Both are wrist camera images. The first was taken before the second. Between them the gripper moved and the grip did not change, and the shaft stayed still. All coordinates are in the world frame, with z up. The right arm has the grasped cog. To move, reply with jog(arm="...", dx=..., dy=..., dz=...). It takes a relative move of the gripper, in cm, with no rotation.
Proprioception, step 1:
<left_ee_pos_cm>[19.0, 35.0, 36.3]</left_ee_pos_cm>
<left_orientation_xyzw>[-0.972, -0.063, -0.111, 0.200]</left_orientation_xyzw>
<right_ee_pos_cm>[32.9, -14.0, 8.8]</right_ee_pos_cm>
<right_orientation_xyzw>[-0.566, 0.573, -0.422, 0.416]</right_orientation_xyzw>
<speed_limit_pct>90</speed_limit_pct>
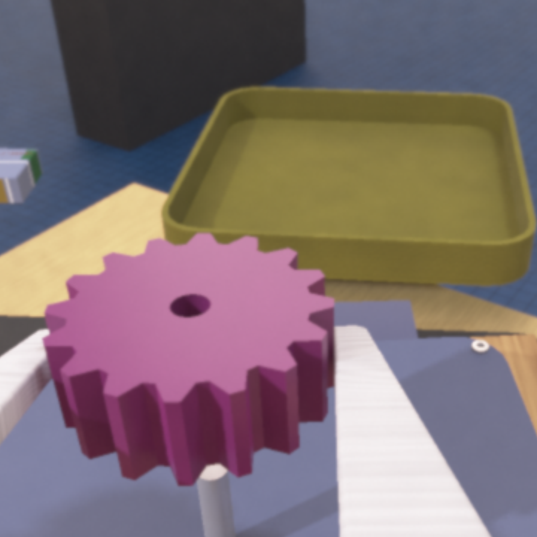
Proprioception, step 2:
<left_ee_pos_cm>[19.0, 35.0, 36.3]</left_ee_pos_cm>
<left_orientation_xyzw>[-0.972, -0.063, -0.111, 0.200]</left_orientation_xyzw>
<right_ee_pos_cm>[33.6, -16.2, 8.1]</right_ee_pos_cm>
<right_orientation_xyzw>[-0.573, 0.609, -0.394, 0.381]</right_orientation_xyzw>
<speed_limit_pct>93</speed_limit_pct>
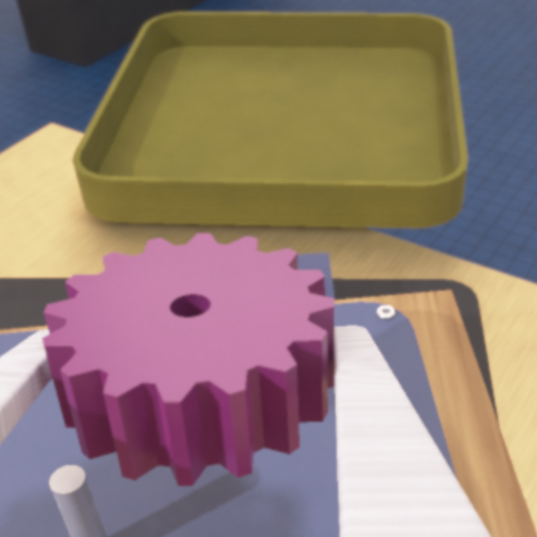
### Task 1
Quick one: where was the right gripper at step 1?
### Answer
[32.9, -14.0, 8.8]
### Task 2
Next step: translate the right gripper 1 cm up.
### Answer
jog(arm="right", dx=0.0, dy=0.0, dz=1.0)
